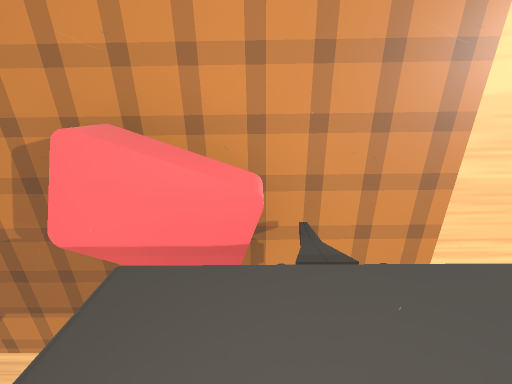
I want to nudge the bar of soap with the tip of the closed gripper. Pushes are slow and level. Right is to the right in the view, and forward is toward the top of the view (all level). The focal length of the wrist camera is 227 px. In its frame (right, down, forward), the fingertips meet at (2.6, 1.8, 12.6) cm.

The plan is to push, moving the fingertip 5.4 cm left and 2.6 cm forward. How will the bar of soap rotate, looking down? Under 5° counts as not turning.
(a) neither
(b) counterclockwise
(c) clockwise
b

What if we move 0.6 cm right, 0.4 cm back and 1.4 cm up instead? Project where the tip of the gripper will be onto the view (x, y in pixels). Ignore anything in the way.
(319, 245)
